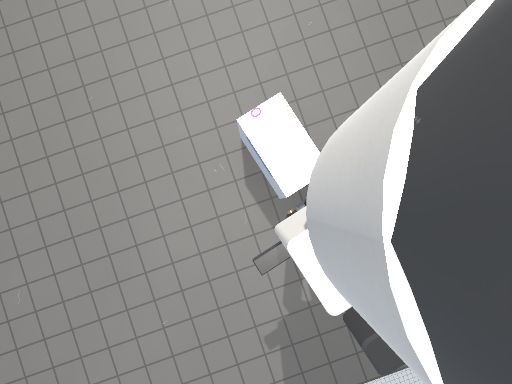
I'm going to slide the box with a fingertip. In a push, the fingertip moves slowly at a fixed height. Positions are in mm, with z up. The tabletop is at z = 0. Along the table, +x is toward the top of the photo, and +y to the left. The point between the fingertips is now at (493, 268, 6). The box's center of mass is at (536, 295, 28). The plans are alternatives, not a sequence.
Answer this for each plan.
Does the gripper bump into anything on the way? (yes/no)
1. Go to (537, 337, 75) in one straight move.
yes
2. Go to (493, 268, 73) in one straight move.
no
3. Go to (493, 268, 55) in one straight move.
no
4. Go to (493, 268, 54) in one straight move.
no
